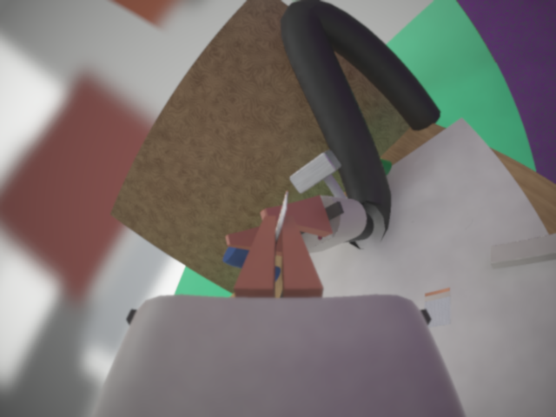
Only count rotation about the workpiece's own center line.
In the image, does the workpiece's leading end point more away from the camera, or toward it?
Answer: Away

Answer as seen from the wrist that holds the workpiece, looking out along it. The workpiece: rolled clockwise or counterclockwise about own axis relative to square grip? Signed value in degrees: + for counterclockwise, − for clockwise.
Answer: -14

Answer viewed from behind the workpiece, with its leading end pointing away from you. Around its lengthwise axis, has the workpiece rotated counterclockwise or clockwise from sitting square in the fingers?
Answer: Clockwise
